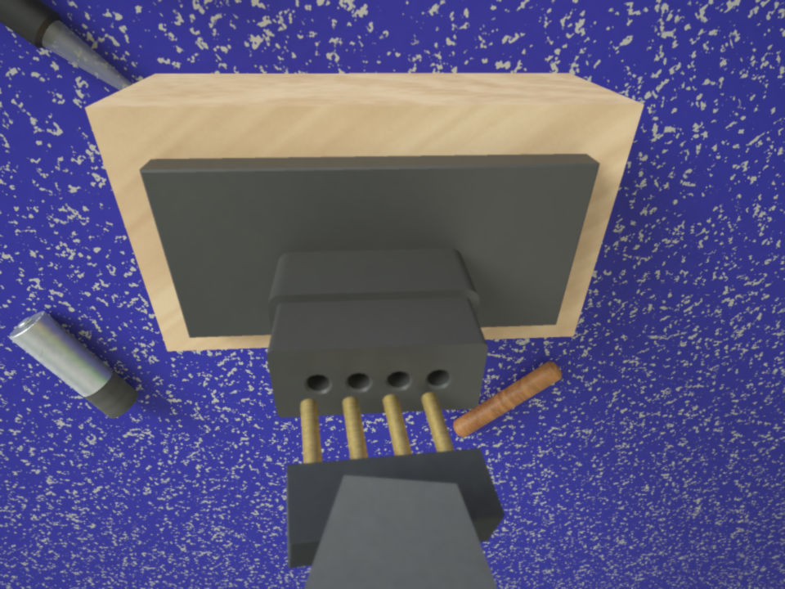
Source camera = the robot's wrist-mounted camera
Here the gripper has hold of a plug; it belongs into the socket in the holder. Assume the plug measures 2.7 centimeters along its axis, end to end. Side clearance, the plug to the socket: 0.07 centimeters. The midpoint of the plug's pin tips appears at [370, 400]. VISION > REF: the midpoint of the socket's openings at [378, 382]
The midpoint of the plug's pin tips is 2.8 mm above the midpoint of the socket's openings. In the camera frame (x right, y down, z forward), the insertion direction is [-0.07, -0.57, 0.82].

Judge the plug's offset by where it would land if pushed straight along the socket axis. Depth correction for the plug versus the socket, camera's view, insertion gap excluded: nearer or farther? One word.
nearer
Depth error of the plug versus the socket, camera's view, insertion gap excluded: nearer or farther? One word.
farther
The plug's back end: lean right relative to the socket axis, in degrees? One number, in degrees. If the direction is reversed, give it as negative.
6.4
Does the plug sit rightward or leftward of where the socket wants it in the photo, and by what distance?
Leftward, 1.9 mm
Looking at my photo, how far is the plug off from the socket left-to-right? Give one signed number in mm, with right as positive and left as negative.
-1.9 mm
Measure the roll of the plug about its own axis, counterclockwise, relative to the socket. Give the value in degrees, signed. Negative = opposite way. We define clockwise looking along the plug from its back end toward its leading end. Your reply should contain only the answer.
-7.4
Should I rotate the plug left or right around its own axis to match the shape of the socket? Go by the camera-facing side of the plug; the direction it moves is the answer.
Left
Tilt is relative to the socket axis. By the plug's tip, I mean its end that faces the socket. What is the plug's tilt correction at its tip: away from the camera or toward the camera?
The tip needs 6.9° away from the camera.
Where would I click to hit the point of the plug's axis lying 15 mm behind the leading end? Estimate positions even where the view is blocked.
[384, 470]
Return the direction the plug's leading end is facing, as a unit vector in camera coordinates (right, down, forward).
[-0.18, -0.65, 0.74]
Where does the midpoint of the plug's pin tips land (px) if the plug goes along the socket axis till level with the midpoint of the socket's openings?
[370, 390]
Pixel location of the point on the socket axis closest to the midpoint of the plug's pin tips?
[379, 392]
